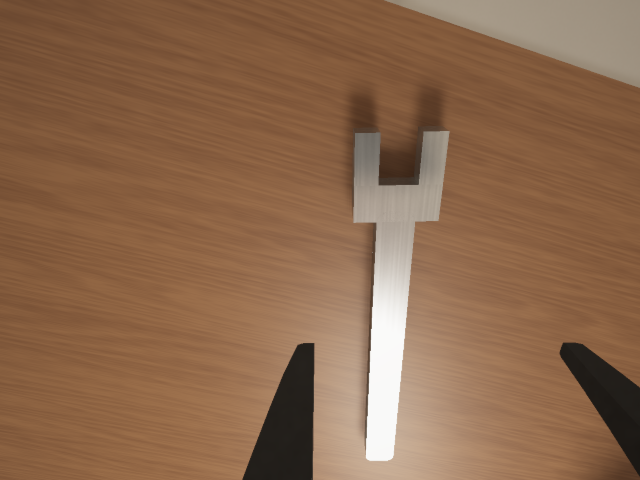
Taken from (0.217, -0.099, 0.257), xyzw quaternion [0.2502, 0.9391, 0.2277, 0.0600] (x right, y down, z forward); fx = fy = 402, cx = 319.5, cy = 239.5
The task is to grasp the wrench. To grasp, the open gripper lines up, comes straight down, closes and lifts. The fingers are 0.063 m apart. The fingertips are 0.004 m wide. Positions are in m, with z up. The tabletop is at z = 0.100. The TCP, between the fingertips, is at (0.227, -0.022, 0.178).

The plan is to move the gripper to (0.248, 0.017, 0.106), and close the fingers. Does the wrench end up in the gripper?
Yes.

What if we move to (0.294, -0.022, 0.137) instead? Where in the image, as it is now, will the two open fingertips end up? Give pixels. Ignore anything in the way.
(164, 342) and (329, 341)

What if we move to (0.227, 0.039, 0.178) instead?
(411, 476) and (611, 476)
